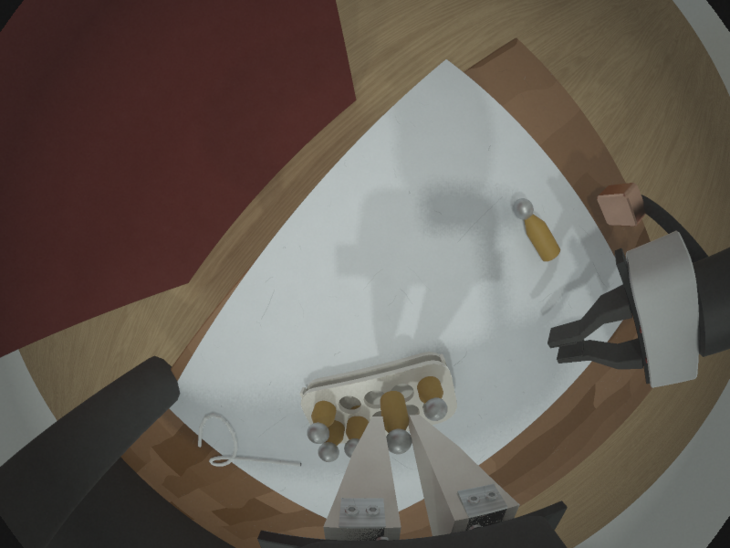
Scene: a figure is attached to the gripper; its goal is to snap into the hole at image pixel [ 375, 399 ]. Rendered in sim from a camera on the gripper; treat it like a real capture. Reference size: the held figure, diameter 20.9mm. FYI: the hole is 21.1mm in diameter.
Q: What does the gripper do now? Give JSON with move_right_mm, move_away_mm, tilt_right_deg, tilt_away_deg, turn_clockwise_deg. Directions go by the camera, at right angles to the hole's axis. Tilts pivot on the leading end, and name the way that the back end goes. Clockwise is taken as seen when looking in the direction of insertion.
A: {"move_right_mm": -14.4, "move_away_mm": 6.1, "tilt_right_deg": -3, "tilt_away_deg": 0, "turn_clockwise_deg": 0}
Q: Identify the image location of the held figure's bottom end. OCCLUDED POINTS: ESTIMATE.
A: [392, 400]
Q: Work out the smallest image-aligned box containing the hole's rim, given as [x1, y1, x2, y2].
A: [363, 390, 387, 408]
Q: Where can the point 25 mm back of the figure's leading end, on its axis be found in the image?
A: [395, 418]
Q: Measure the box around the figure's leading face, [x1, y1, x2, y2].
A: [380, 390, 403, 409]
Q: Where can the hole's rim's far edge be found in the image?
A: [375, 408]
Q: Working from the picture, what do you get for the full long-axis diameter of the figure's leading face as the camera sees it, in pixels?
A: 23
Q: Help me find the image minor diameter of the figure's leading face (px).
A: 18
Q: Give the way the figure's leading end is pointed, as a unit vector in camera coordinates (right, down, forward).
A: [0.00, -0.18, 0.98]
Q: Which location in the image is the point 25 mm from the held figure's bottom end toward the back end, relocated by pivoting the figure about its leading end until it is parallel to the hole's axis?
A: [393, 418]
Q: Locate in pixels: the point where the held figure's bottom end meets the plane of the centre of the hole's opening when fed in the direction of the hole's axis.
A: [391, 393]
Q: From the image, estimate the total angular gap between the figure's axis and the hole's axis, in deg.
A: 3
